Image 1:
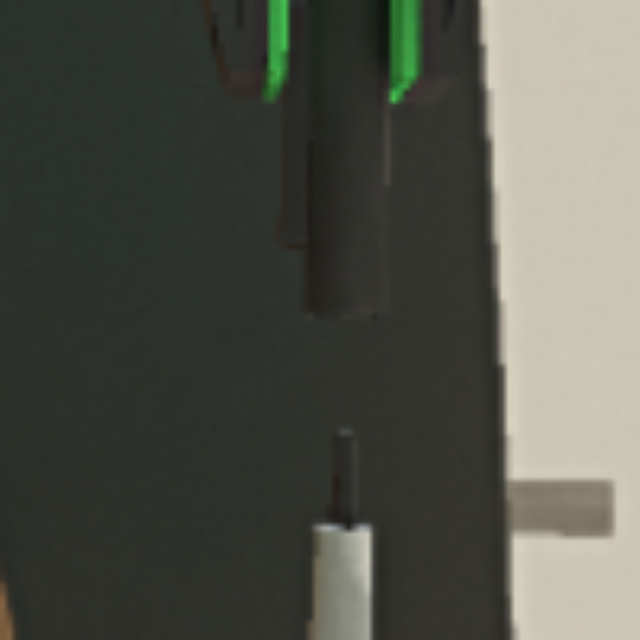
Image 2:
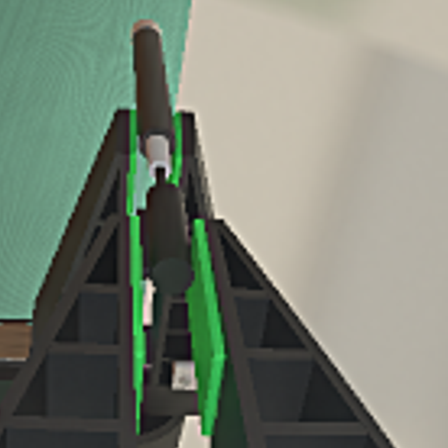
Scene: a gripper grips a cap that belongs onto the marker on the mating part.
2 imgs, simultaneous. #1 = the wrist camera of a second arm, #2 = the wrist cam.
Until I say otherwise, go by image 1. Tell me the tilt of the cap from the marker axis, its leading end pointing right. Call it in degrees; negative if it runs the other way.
1

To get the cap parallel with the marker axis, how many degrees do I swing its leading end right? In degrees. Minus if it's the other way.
-1

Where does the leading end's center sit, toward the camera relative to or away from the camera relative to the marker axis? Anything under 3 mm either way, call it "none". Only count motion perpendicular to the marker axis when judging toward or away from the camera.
Away

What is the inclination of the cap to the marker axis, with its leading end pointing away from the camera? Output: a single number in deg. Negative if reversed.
-3

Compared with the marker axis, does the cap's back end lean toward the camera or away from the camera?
Away
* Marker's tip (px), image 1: (347, 430)
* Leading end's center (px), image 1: (345, 315)
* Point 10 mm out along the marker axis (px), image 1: (349, 328)
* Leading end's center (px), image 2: (164, 197)
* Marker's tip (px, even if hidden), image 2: (161, 189)
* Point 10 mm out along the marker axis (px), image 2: (163, 210)
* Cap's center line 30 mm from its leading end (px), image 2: (171, 268)
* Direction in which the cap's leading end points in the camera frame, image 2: [0.03, -0.49, 0.87]
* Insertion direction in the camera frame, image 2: [0.03, -0.53, 0.85]
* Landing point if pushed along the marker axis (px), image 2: (162, 173)
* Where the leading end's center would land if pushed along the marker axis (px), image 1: (342, 428)

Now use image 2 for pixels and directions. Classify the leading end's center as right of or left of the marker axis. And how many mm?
0 mm
